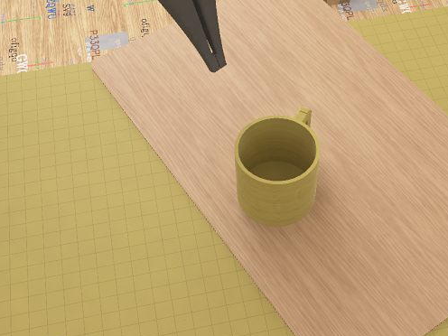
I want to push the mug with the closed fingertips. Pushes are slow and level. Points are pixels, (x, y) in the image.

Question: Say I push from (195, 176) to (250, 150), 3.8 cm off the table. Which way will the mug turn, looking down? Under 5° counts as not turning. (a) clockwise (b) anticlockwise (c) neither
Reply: a
